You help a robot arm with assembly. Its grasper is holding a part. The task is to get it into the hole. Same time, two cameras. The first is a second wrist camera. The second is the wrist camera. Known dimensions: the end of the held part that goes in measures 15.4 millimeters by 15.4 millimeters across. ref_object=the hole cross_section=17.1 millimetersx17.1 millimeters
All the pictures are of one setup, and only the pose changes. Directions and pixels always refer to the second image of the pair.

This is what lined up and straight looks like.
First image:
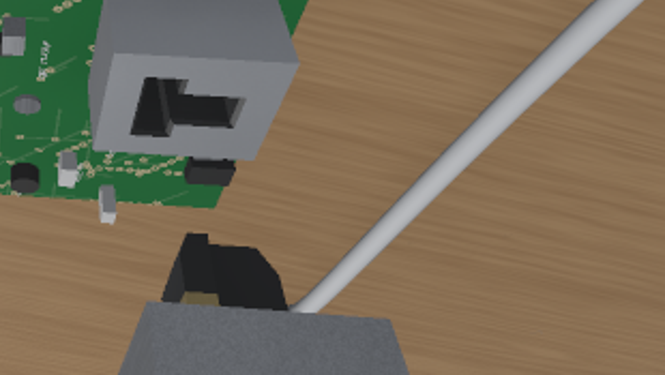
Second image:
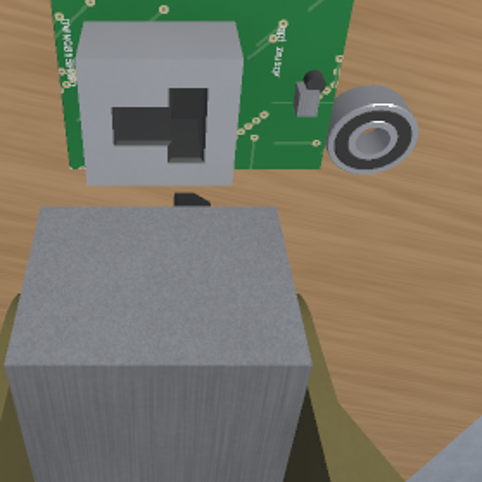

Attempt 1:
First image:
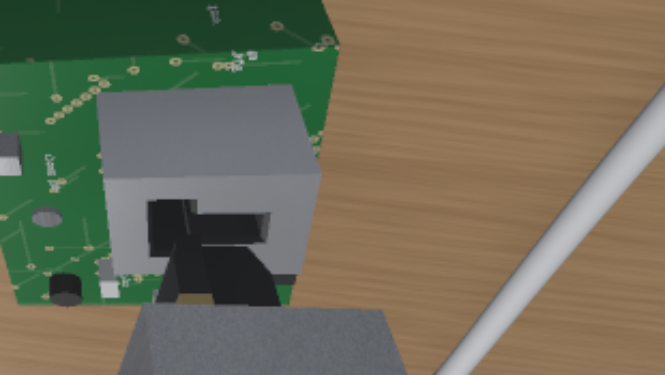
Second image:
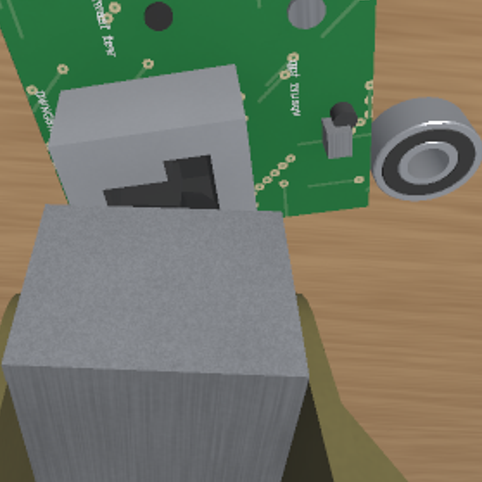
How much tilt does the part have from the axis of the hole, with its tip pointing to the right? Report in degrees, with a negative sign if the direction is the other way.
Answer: 3
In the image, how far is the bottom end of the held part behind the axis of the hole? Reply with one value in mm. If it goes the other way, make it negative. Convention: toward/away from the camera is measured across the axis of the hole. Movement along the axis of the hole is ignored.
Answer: -0.5
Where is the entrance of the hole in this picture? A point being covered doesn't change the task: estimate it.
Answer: [162, 203]
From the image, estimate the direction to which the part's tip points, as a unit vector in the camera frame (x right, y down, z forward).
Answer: [0.04, -0.59, 0.81]

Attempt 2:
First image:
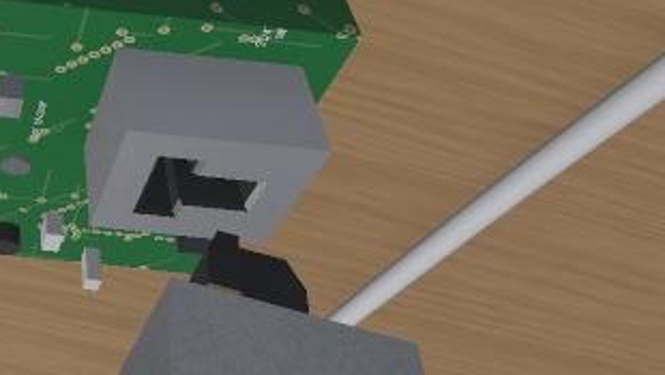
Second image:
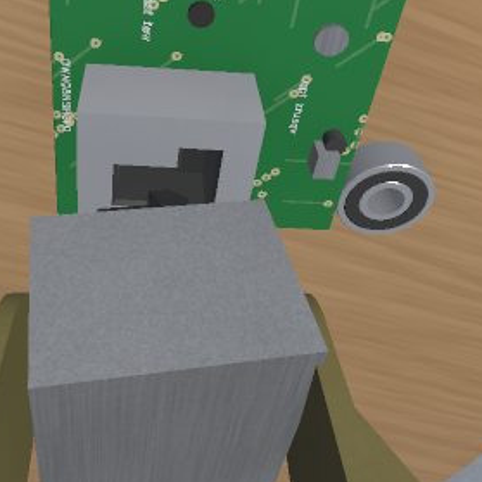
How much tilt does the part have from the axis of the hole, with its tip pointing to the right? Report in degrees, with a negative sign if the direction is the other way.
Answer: -10
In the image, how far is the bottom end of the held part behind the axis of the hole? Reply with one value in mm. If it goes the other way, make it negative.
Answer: -2.0
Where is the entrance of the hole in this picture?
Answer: [164, 188]
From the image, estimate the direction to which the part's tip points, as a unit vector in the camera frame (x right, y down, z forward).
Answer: [-0.16, -0.59, 0.79]

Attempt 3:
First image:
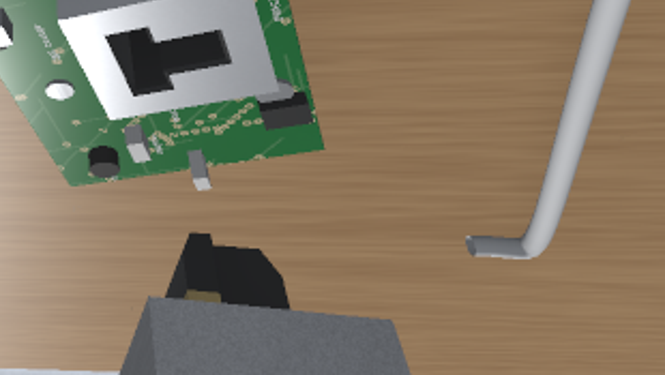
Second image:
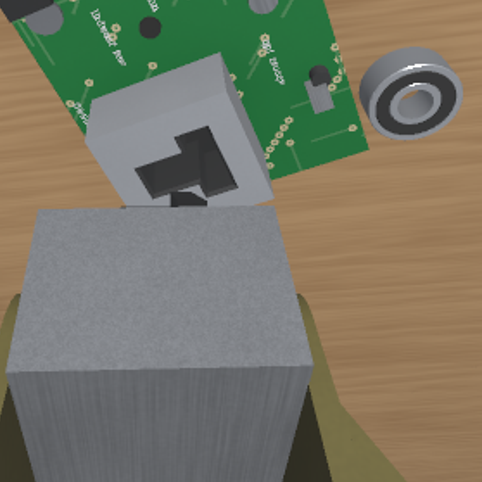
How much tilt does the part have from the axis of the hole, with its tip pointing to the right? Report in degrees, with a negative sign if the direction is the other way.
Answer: -1
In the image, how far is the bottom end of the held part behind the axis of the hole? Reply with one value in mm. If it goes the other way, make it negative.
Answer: -13.4
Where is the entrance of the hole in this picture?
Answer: [183, 171]
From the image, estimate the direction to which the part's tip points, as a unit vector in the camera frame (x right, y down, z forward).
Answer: [-0.02, -0.58, 0.81]
